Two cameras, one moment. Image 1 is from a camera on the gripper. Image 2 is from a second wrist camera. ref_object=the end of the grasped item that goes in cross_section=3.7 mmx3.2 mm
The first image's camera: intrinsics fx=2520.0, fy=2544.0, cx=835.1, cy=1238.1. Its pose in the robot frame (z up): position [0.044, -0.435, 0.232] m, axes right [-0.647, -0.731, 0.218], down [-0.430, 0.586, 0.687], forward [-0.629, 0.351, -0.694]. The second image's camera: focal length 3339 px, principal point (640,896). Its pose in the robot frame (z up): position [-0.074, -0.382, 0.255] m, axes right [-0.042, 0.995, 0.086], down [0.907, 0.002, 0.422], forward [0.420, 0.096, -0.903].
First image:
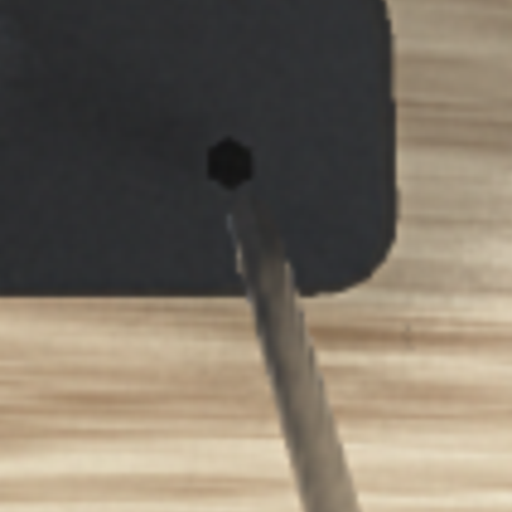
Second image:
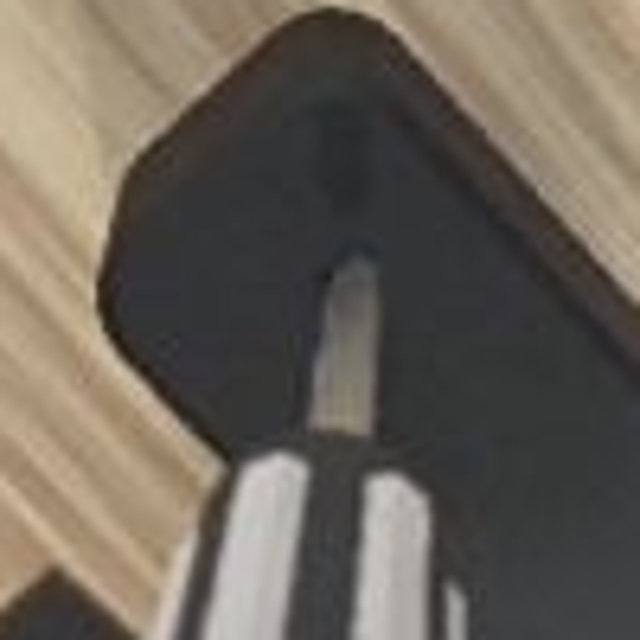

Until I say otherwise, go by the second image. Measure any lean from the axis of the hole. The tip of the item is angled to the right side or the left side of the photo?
It is angled to the right side.
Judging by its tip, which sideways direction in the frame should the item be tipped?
Left
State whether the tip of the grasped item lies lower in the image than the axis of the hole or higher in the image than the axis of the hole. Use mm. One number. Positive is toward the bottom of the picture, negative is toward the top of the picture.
-1.8
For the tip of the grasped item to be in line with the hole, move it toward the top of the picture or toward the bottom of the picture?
Down
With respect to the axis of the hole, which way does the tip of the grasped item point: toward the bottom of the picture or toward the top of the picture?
Down
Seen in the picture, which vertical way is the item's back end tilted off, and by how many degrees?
Up, 2°
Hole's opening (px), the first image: (230,165)
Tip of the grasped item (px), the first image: (250,216)
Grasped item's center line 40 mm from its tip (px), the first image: (318,462)
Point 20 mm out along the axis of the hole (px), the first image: (244,273)
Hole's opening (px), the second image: (351,286)
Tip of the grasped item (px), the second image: (358,282)
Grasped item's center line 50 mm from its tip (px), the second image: (332,481)
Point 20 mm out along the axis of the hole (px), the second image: (353,366)
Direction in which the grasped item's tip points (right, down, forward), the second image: [-0.05, -0.38, 0.92]
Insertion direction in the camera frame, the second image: [-0.09, -0.42, 0.90]
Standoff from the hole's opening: 6.0 mm
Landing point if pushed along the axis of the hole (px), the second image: (357,260)
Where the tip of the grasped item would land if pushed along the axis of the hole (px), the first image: (245,185)
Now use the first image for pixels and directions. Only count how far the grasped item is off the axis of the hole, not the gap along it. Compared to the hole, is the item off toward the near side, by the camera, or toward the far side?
Toward the far side, 1.6 mm.
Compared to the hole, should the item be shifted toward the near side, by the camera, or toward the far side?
Toward the near side, 1.6 mm.
